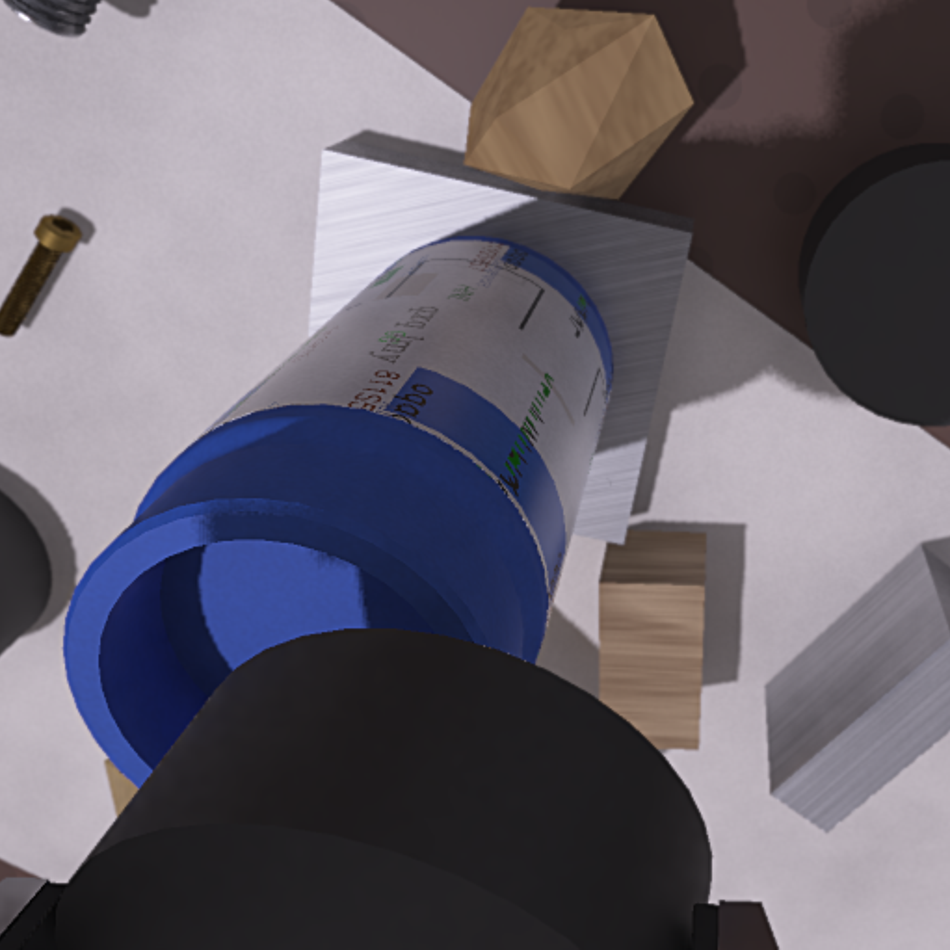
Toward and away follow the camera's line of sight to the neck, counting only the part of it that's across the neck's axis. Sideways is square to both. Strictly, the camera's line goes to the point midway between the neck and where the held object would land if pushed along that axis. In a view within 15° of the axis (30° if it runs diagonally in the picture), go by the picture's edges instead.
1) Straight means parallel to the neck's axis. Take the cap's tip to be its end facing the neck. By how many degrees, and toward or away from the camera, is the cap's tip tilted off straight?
10 degrees, toward the camera.
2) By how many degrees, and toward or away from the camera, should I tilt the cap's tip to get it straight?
10 degrees, away from the camera.
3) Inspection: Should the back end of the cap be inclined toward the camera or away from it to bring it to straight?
The back end should be inclined 10° toward the camera.
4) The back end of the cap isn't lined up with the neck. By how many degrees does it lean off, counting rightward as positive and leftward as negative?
-4°
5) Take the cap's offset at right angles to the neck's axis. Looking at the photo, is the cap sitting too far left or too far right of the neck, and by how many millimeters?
Too far right, 21.9 mm
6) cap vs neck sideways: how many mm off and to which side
21.9 mm, right
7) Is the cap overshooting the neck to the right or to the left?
right
